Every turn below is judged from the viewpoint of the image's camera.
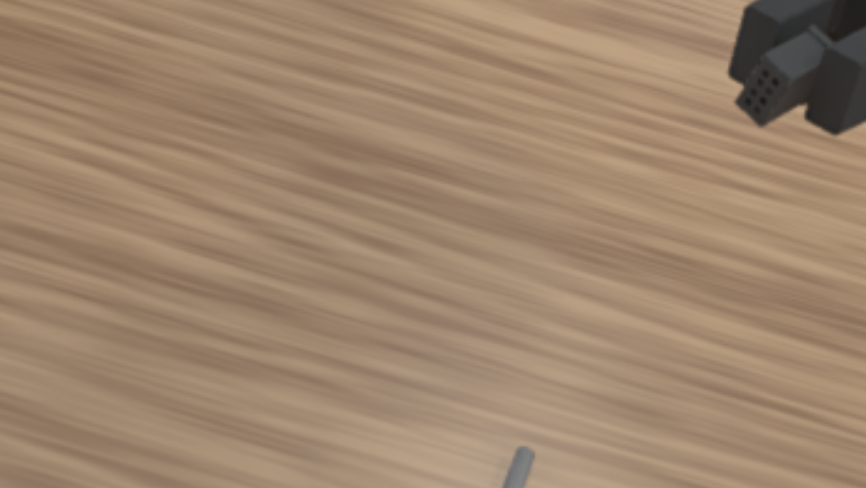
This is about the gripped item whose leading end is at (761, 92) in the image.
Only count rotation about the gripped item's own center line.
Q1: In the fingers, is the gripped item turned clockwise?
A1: Yes

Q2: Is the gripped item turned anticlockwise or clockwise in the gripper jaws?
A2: Clockwise

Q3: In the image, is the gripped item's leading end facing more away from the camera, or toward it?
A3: Toward
